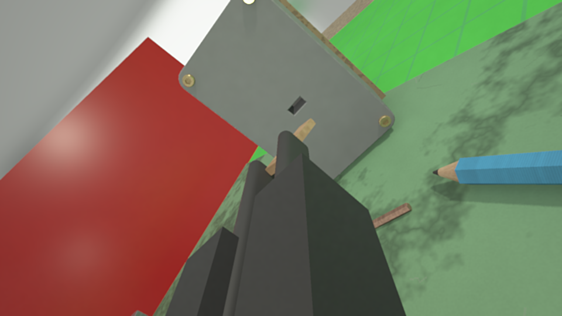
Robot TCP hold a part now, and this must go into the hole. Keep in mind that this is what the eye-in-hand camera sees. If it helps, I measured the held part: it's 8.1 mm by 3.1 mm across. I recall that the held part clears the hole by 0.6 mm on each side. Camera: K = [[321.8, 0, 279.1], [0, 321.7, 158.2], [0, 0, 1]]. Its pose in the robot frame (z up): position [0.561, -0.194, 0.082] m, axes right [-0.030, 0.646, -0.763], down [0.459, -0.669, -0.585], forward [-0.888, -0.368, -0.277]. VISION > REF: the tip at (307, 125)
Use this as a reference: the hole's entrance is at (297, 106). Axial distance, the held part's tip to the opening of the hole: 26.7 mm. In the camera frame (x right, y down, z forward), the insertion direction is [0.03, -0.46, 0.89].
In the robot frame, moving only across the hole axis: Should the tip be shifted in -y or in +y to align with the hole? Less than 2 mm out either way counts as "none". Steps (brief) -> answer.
Move right ≈ -3.9 mm, along [0.00, 0.73, -0.68]
Move away from the camera ≈ 0.0 mm, along [0.00, -0.68, -0.73]
y: -3.9 × 0.73 + 0.0 × -0.68 = -2.8 mm
So: -y

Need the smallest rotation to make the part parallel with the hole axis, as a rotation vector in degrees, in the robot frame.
[0, 11, 27]

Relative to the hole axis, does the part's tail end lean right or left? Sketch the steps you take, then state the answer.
Tip at (307, 125)
30 mm back along its center line: (273, 168)
If it were straight, that would be at (311, 157)
The difference has a component of 39.5 px left
At about 2.86 px/mm, that's 39.5 / 2.86 = 13.8 mm
Its tail end leans asin(13.8 / 30) = 27° that way, so its tip points right
So: Left

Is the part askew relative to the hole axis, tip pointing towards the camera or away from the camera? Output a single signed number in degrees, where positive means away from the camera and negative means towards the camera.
-11

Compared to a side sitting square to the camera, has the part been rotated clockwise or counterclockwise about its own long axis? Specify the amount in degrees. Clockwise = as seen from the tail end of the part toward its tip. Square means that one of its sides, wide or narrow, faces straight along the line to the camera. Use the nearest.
12° clockwise

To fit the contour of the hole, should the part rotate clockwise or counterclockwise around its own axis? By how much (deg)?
2° counterclockwise

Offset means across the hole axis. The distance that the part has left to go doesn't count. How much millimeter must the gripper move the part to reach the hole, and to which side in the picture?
3.9 mm to the left

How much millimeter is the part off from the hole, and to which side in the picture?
3.9 mm to the right

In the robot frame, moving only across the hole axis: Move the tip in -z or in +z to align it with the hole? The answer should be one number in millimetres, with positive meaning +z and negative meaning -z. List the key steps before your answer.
Move right ≈ -3.9 mm, along [0.00, 0.73, -0.68]
Move away from the camera ≈ 0.0 mm, along [0.00, -0.68, -0.73]
z: -3.9 × -0.68 + 0.0 × -0.73 = 2.7 mm
So: 2.7

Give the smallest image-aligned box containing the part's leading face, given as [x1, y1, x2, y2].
[299, 117, 315, 132]

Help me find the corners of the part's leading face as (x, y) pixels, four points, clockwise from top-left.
(299, 127), (310, 117), (315, 123), (303, 132)

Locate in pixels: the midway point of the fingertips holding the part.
(278, 158)

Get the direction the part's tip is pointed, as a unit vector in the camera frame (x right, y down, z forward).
[0.46, -0.59, 0.66]

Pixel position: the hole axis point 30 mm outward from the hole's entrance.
(298, 129)

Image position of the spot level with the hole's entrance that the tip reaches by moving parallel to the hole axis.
(304, 105)

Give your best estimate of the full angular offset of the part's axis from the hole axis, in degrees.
29
